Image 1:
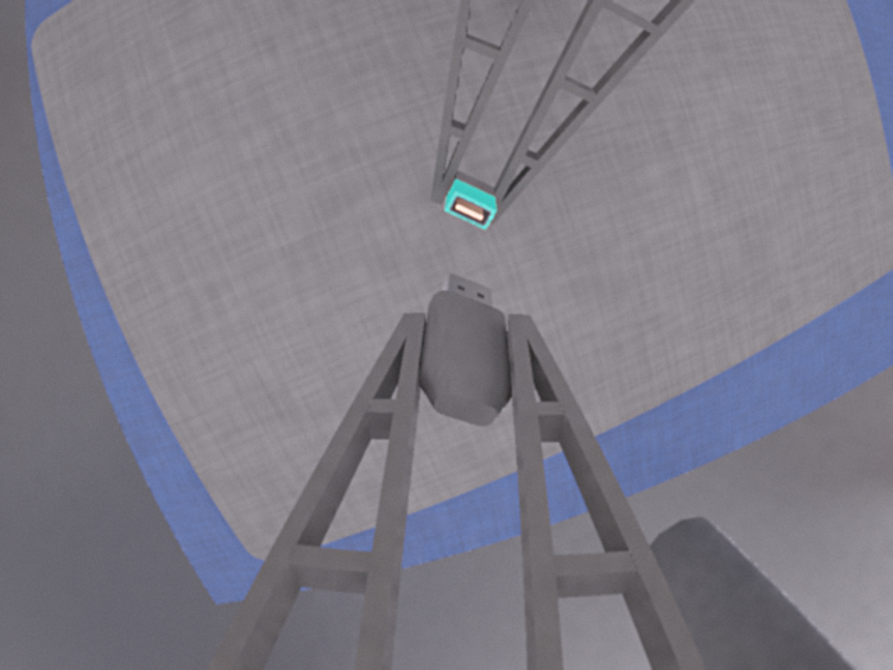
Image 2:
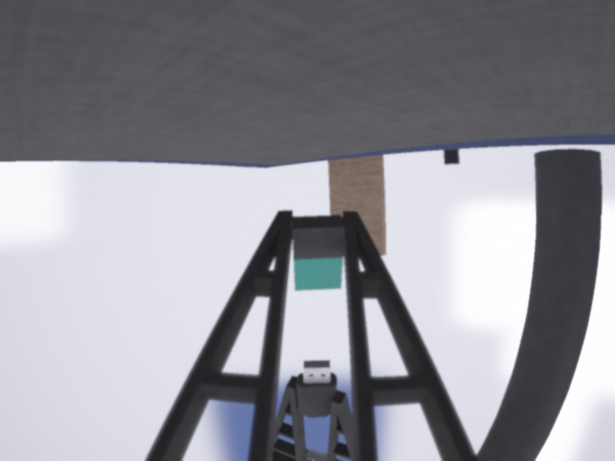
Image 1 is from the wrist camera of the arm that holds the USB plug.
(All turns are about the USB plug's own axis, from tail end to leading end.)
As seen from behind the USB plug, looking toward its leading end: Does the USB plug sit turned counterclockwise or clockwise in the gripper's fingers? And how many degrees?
24° clockwise
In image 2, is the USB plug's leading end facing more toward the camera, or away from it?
Toward
